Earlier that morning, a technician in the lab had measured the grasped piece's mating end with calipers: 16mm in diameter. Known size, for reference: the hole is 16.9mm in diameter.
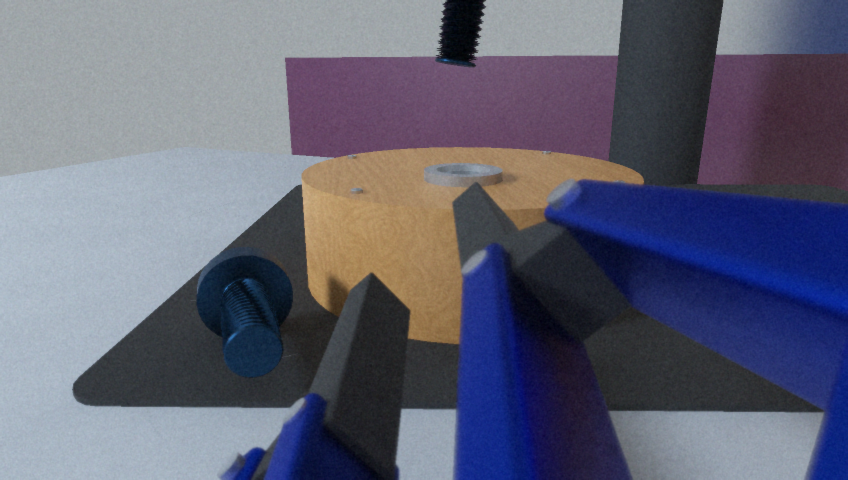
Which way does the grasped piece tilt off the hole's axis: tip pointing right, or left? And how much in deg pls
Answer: 8° left

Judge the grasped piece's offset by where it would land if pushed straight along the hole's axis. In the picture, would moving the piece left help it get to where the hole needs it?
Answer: No

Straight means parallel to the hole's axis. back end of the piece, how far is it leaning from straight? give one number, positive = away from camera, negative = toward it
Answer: +3°

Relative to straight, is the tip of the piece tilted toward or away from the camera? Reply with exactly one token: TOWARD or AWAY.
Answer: TOWARD

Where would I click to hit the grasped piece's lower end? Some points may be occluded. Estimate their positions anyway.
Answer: [455, 64]

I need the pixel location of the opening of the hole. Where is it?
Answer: [463, 169]

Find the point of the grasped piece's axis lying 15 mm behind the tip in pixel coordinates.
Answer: [461, 21]

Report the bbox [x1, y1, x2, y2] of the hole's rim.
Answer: [441, 165, 484, 173]

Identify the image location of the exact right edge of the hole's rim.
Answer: [484, 169]

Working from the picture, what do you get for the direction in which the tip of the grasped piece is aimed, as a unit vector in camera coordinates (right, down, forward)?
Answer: [-0.14, 0.96, 0.26]

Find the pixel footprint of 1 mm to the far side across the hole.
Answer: 0.5

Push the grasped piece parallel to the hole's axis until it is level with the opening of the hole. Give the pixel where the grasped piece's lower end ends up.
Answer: [453, 169]

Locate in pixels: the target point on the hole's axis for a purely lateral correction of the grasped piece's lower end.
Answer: [465, 64]
